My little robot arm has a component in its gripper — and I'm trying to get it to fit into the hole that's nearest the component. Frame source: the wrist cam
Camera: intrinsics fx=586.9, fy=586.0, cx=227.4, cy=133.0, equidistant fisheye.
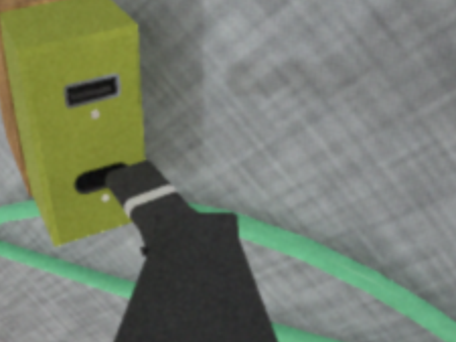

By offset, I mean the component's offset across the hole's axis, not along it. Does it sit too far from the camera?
No.

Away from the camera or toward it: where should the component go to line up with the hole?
Away from it

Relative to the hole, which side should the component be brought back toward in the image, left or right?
Left
